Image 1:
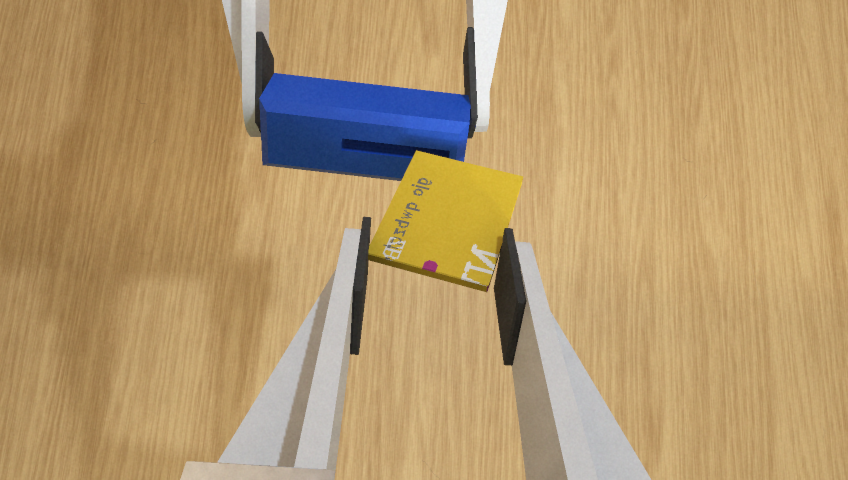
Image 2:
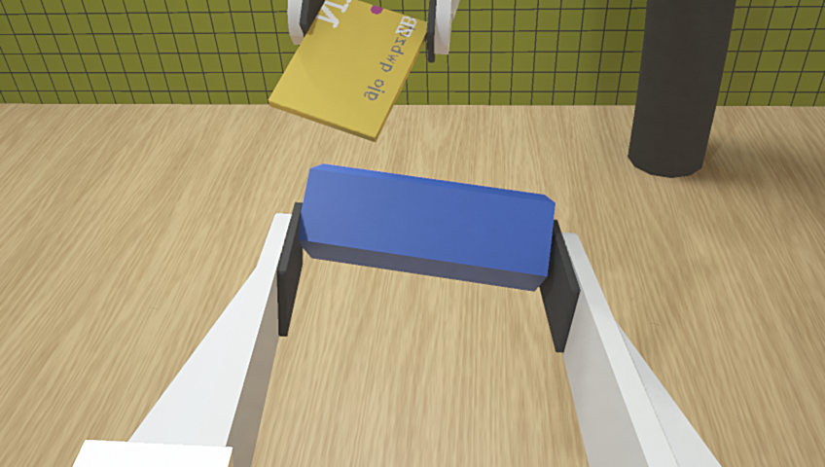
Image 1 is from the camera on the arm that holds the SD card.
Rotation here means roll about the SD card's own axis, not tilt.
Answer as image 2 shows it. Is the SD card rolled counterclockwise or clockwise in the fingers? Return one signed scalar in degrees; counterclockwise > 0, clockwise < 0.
-2
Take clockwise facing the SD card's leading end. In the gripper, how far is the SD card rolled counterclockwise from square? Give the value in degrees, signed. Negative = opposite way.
-2
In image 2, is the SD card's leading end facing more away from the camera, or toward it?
Toward
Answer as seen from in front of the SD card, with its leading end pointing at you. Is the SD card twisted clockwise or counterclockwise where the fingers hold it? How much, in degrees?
Clockwise, 2 degrees
